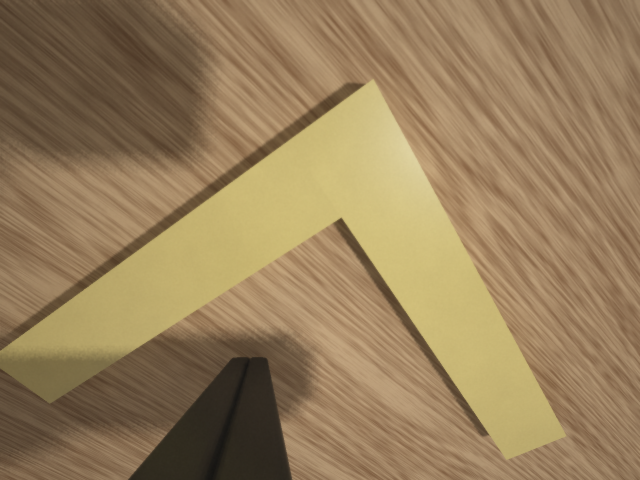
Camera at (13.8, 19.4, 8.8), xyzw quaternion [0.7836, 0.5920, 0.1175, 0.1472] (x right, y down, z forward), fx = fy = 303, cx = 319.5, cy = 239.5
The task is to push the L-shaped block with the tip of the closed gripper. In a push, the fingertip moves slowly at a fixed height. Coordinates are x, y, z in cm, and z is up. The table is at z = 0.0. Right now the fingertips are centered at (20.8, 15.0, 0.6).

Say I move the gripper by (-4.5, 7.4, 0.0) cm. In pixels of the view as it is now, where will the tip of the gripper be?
(451, 182)

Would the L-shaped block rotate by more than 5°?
No.

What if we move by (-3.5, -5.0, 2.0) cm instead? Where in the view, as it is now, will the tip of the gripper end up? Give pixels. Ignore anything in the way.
(2, 366)
